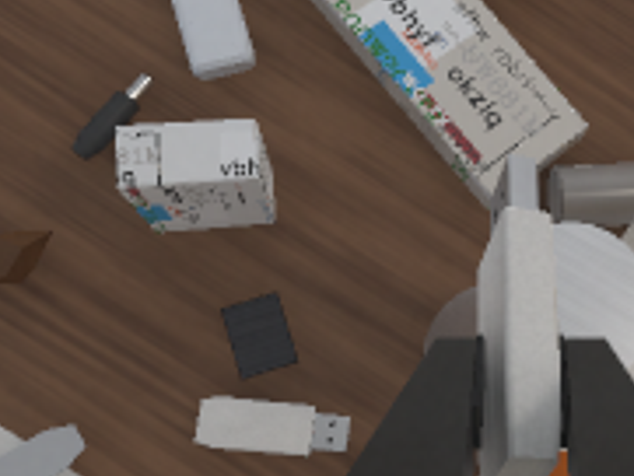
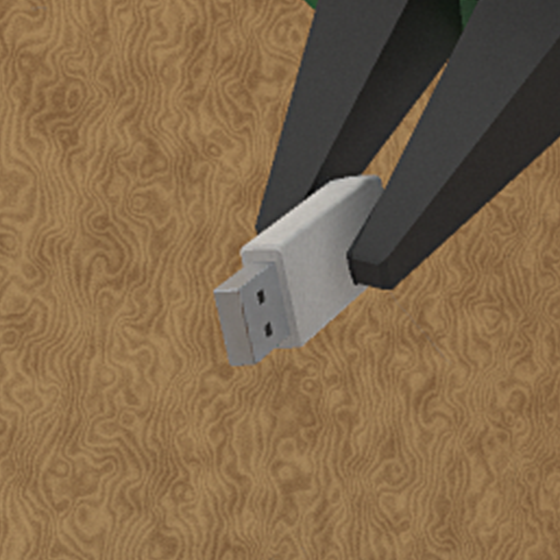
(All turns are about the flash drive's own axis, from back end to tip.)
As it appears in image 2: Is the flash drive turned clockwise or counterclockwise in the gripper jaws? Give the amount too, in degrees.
counterclockwise, 15°
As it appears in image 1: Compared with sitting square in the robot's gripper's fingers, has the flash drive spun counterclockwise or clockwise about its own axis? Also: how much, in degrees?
clockwise, 15°
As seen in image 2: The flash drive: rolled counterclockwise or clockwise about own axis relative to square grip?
counterclockwise
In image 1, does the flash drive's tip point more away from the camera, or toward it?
away
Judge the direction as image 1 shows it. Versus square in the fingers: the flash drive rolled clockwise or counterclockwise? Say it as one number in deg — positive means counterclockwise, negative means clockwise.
-15
